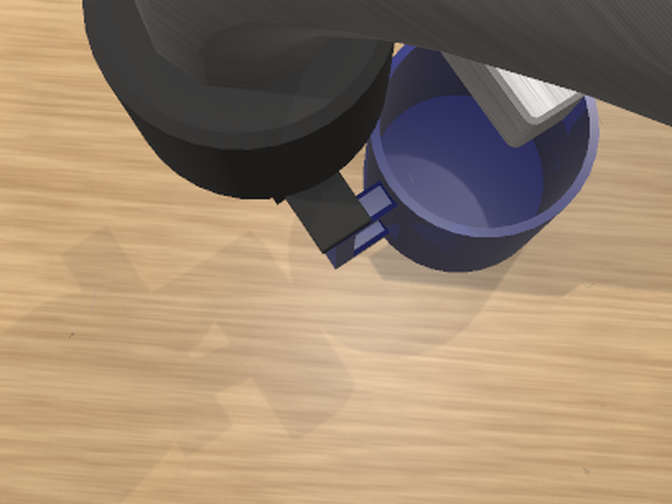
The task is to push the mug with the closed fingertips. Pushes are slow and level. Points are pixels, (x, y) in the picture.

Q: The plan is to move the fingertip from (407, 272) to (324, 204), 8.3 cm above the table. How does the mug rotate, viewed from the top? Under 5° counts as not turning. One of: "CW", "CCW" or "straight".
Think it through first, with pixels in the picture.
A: In the picture, it goes mostly left.
The center of mass is at (455, 166). Projected to the push's height, it's at (465, 144).
The push's line passes below the center of mass.
Pushing left, below the center of mass, turns it clockwise.
Answer: CW
